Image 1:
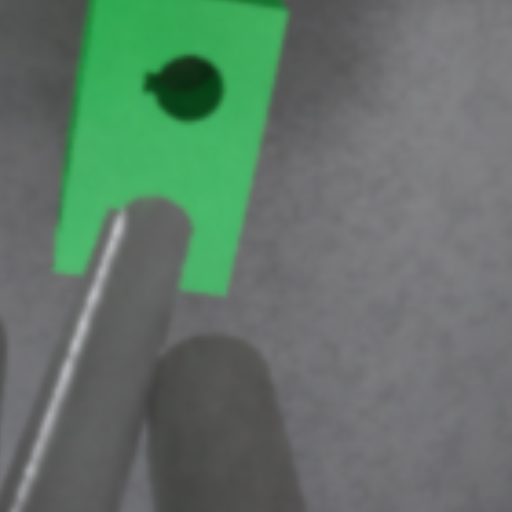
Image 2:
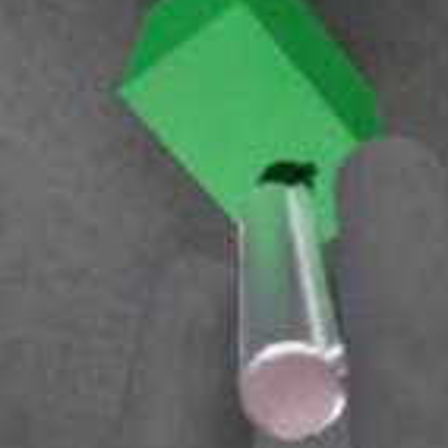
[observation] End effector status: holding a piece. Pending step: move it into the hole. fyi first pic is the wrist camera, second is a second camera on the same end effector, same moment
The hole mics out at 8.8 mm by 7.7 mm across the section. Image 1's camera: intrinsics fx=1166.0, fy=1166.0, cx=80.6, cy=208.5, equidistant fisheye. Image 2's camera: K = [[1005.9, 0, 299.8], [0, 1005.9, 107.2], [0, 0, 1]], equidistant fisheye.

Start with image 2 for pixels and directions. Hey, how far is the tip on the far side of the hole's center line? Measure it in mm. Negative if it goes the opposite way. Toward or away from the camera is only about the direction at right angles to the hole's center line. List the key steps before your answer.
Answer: Image 2: tip at [272, 212], hole at [285, 185]
Image 1: tip at [155, 225], hole at [189, 89]
Let g be the gap along the axis, d the offset away from image 2's camera, and s the offset to the right in image 2
s ≈ -1.7 mm
In image 2 it looks 3.0 mm out along the axis: 0.46 g + 0.89 d + 0.01 s = 3.0
In image 1 it looks 11.9 mm out along the axis: 0.32 g - 0.5 d - 0.81 s = 11.9
Solving: g = 21.1 mm, d = -7.5 mm
Final answer: -7.5
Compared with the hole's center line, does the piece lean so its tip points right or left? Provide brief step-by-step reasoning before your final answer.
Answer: Tip at [272, 212]
30 mm back along its center line: [282, 303]
If it were straight, that would be at [272, 377]
The difference has a component of 11.2 px right
At about 11.62 px/mm, that's 11.2 / 11.62 = 1.0 mm
Its tail end leans asin(1.0 / 30) = 2° that way, so its tip points left
Final answer: left
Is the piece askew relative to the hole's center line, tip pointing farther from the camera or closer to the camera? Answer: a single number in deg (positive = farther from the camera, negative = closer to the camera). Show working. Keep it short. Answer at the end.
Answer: If it were straight, the piece would be seen about 29° from end-on
It's seen about 15° from end-on
Its tail end leans 29 - 15 = 14° closer to the camera, so its tip points farther from the camera
Final answer: +14
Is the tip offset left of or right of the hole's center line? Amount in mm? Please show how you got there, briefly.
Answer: Tip at [272, 212], hole at [285, 185]
Gap along the axis ≈ 21.1 mm
Pushed straight in, it lands at [272, 134]
Its miss has a component of 13.0 px left
Scale that way ≈ 7.47 px/mm
Offset = 13.0 / 7.47 = 1.7 mm
Final answer: left, 1.7 mm
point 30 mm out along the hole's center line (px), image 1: [211, 199]
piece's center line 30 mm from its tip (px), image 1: [87, 446]
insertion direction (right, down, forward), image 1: [0.02, -0.41, 0.91]
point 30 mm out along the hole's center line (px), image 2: [289, 312]
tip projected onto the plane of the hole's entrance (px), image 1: [148, 145]
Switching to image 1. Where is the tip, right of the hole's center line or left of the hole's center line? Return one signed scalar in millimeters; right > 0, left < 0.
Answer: -5.3
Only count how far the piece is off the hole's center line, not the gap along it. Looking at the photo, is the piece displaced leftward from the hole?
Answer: Yes
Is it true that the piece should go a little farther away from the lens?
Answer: No
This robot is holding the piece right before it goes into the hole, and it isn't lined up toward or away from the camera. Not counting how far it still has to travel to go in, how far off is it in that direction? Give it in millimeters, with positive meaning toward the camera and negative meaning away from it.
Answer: -5.9 mm
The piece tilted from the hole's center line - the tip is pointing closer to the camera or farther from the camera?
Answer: closer
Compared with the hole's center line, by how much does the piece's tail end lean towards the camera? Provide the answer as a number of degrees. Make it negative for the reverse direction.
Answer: -7
